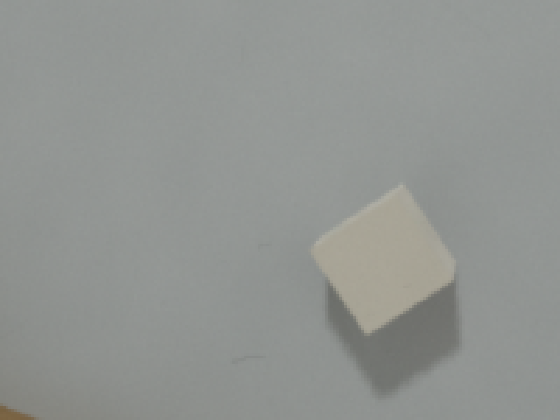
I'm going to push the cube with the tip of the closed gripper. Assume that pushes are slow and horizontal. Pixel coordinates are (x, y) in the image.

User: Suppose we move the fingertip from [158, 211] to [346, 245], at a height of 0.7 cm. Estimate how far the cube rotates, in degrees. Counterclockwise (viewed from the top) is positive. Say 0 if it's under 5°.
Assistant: 0
